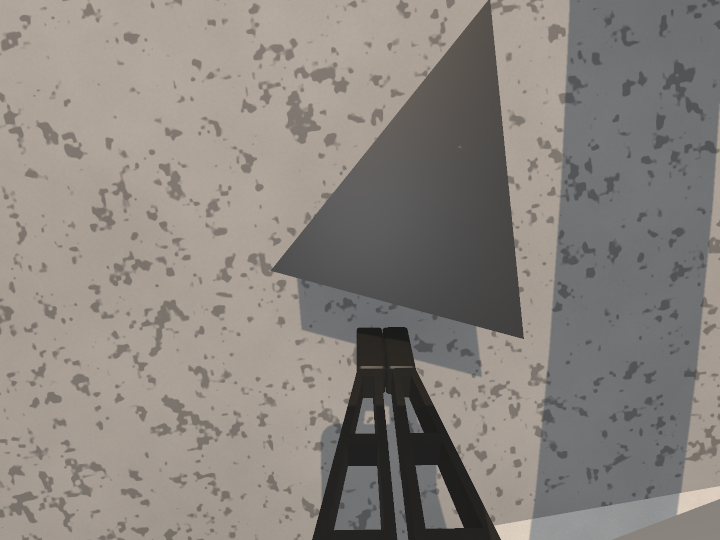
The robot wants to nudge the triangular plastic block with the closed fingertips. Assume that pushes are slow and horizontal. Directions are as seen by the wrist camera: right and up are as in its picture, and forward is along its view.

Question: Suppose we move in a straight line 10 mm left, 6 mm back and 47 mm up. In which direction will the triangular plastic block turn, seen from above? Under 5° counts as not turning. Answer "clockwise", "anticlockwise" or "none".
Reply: clockwise

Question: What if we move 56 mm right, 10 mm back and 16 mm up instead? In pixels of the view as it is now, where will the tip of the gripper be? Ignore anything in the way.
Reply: (543, 299)
